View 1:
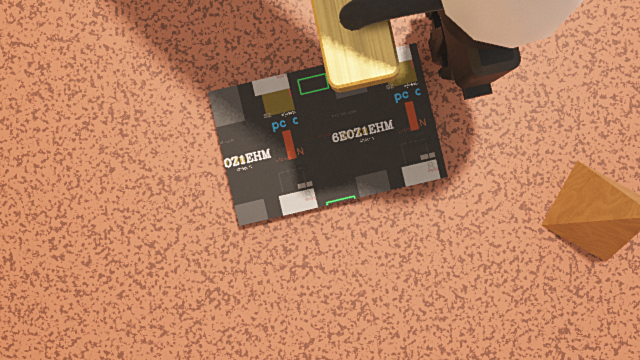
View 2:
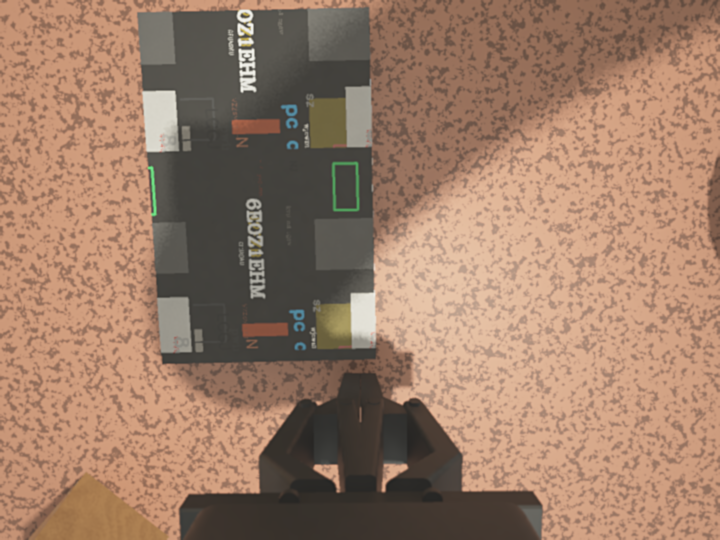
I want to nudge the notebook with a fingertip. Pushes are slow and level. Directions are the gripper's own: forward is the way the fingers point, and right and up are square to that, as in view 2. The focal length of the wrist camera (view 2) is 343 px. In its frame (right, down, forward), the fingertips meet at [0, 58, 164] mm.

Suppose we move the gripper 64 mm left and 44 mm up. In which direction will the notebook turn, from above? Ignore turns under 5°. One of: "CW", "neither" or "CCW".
CW

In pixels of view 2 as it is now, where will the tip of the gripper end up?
[221, 302]

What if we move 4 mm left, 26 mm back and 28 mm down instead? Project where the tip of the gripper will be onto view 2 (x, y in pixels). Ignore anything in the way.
[350, 487]
